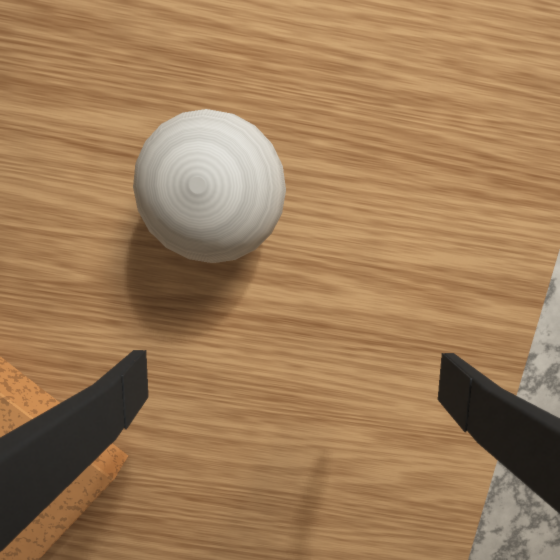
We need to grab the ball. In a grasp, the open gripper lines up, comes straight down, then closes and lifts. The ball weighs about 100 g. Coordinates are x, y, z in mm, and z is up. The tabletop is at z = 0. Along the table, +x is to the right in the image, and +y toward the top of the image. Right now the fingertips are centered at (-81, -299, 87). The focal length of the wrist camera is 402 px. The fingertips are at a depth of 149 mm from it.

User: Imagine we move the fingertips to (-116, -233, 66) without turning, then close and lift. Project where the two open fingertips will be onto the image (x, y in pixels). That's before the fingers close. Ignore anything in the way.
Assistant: (66, 192) and (342, 196)

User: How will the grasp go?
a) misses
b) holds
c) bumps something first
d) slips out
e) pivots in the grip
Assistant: d
